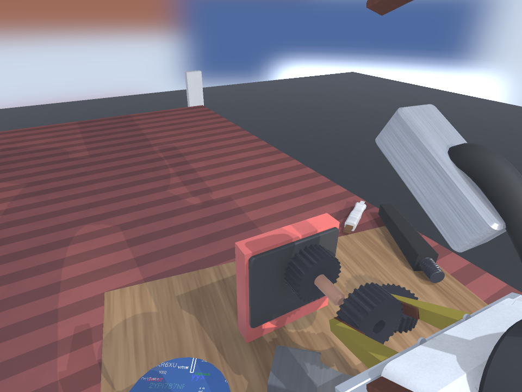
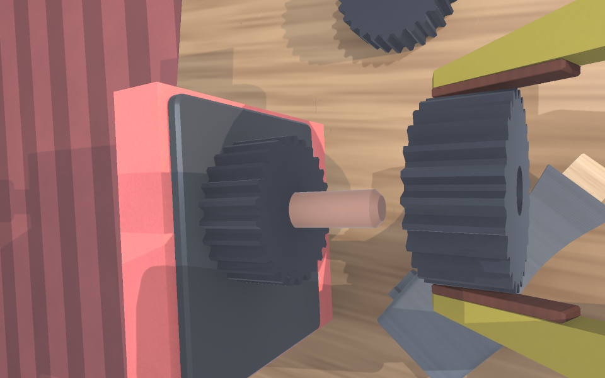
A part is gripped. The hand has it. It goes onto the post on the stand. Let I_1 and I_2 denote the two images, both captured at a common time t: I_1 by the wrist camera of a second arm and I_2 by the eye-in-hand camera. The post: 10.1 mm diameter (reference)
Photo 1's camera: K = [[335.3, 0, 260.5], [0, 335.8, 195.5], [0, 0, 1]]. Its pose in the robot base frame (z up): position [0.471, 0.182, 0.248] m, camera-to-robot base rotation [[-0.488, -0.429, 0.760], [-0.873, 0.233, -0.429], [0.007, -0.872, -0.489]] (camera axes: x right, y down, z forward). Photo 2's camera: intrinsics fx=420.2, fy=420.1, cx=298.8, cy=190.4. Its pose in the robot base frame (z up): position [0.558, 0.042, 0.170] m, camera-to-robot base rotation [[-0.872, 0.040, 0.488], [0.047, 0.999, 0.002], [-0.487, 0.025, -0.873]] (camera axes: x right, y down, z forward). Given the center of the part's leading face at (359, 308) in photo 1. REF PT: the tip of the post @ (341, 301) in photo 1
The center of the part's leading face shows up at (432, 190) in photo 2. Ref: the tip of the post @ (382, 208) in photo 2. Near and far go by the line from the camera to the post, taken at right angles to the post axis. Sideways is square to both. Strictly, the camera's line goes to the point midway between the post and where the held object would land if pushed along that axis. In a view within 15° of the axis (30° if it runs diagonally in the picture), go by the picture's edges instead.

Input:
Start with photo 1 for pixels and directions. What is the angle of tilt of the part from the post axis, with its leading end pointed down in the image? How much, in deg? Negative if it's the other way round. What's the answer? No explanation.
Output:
1.1
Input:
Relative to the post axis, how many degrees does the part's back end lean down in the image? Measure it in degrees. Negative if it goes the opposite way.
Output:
-1.1
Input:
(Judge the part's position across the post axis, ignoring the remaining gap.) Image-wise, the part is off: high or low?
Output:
High
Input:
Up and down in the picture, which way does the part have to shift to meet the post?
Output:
Down
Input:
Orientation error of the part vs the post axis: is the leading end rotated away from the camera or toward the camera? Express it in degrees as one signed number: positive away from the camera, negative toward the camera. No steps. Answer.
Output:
5.1
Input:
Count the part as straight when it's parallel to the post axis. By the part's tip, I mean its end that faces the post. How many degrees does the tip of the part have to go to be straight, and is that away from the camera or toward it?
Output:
5.1°, toward the camera
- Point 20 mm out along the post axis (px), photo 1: (361, 321)
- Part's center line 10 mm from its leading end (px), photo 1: (370, 318)
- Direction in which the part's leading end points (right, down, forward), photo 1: [-0.45, -0.36, 0.81]
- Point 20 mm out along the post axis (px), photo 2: (465, 206)
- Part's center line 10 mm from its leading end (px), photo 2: (478, 190)
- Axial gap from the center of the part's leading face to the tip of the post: 13 mm
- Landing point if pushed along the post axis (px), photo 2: (376, 193)
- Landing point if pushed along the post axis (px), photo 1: (346, 295)
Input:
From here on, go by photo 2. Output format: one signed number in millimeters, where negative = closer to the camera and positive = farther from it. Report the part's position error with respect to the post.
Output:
-4
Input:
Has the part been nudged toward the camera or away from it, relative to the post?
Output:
Toward it
